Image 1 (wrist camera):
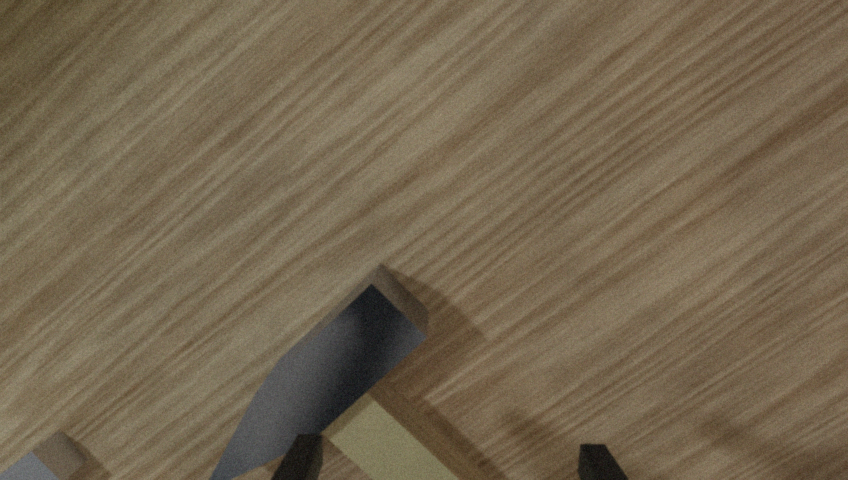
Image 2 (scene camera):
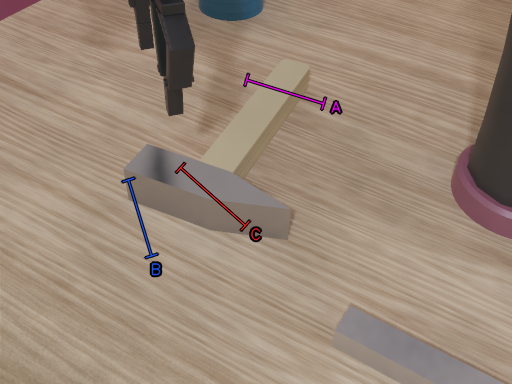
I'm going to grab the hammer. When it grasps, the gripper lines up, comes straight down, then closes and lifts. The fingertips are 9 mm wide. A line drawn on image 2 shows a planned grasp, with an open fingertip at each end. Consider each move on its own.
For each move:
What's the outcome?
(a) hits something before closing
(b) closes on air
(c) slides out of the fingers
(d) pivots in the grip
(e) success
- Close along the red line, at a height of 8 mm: a
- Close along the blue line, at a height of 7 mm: c
